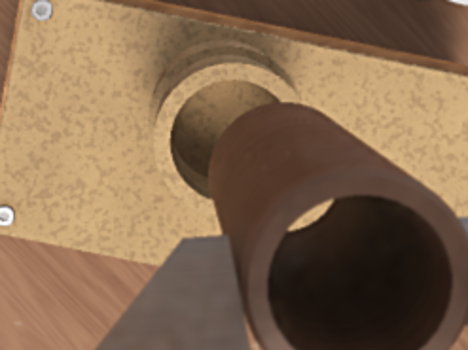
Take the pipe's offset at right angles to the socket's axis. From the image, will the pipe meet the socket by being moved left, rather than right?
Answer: Yes
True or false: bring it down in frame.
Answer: True
